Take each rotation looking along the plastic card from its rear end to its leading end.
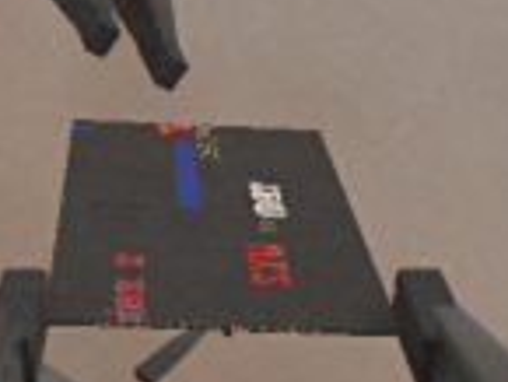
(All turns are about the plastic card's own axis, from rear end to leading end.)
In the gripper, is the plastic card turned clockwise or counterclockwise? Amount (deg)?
clockwise, 3.2°
